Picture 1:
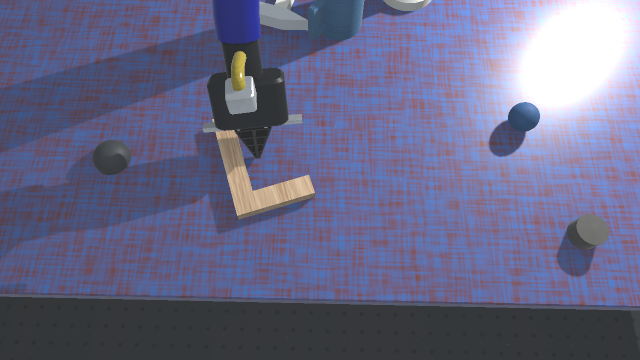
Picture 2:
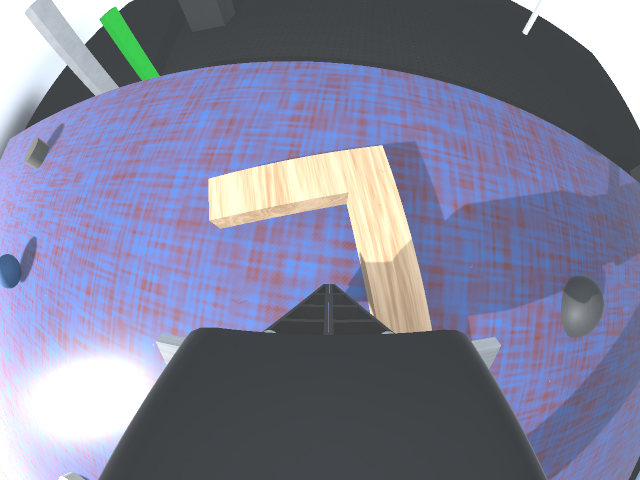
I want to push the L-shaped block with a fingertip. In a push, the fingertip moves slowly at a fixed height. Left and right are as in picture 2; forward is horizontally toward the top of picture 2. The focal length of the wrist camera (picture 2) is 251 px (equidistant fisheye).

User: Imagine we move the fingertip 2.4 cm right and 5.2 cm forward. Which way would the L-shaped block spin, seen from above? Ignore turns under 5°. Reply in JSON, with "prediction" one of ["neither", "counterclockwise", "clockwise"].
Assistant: {"prediction": "neither"}

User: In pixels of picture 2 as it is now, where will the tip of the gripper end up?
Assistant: (372, 198)

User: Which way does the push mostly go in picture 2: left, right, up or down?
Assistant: up

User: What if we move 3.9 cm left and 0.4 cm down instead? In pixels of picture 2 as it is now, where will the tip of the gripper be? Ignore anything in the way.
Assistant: (253, 296)
